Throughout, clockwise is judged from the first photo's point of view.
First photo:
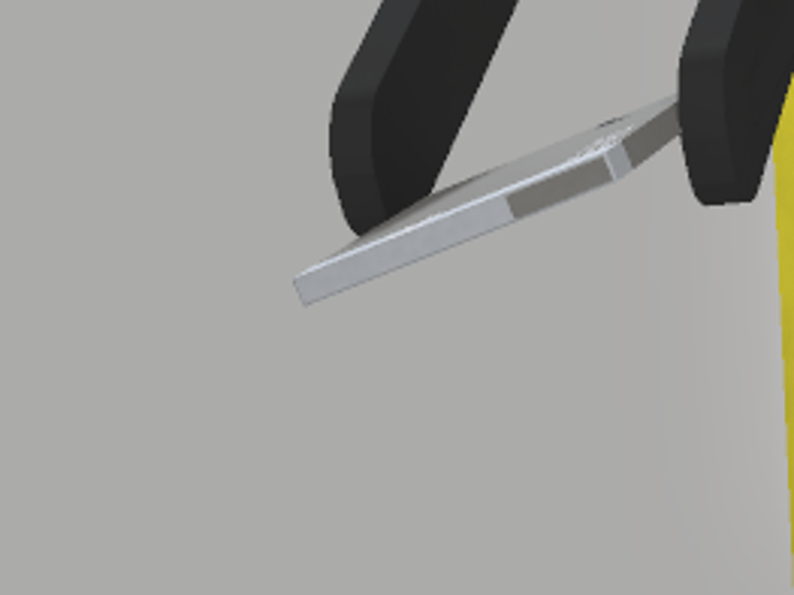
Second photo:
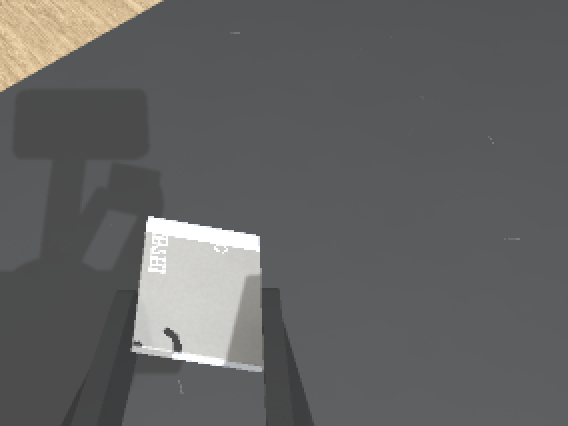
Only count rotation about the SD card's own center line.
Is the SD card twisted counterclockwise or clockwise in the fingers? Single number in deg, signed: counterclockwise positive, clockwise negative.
16
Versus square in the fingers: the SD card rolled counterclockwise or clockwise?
Counterclockwise
